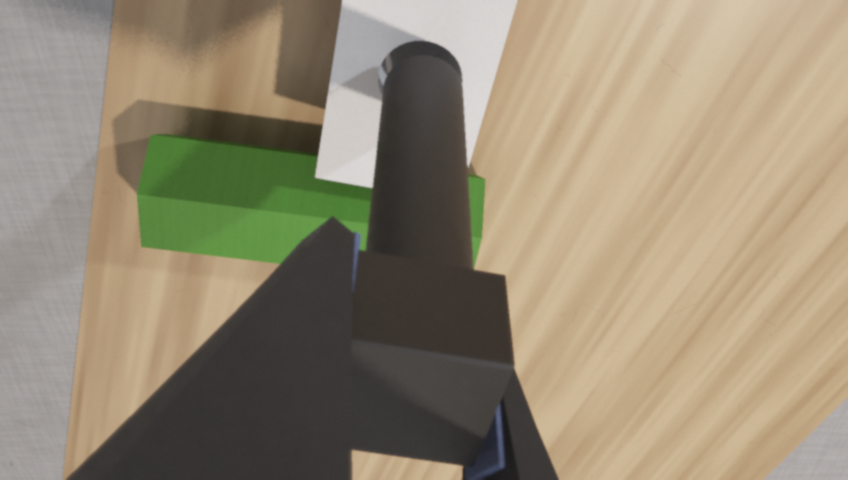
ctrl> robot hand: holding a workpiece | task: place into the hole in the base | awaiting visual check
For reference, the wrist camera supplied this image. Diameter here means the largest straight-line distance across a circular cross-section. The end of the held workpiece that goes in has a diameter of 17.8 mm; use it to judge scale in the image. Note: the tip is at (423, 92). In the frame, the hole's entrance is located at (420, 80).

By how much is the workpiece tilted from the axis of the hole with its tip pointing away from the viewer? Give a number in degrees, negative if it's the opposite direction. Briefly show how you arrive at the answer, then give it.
If it were straight, the workpiece would be seen about 28° from end-on
It's seen about 27° from end-on
Its back end leans 28 - 27 = 1° toward the viewer, so its tip points away from the viewer
So: 1

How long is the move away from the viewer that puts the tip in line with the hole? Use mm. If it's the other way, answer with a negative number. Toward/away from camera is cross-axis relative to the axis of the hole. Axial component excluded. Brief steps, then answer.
Tip at (423, 92), hole at (420, 80)
Gap along the axis ≈ 6.7 mm
Pushed straight in, it lands at (423, 79)
Its miss has a component of 1.4 px toward the viewer
Scale that way ≈ 4.01 px/mm
Offset = 1.4 / 4.01 = 0.3 mm
So: 0.3

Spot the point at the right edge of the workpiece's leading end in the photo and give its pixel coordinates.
(463, 93)

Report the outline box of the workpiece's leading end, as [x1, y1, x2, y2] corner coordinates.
[382, 55, 463, 128]

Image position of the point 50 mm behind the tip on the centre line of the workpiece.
(419, 229)

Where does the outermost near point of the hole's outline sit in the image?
(421, 40)

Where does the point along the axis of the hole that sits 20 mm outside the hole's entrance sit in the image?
(419, 124)

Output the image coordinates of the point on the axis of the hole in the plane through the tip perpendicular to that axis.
(420, 94)

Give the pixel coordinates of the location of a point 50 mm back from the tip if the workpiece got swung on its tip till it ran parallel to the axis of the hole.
(420, 230)
